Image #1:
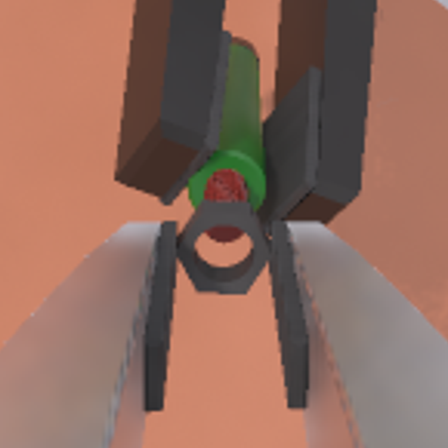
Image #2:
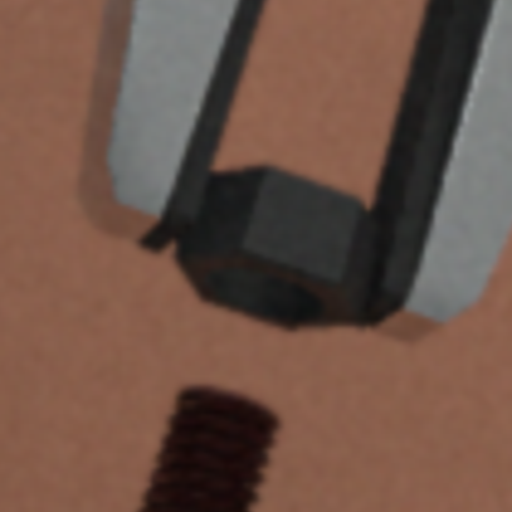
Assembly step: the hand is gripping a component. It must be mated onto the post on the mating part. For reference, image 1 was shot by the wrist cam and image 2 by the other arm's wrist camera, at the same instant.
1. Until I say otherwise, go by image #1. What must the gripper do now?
It's lined up and straight, so slide it straight on.
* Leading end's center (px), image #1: (223, 239)
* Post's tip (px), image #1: (224, 221)
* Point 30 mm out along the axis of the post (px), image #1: (218, 320)
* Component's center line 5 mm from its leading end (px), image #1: (223, 253)
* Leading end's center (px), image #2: (265, 295)
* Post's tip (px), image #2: (230, 406)
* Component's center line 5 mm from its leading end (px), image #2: (290, 208)
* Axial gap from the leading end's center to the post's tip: 6 mm
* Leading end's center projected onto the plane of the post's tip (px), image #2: (229, 406)
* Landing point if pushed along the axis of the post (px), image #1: (224, 222)
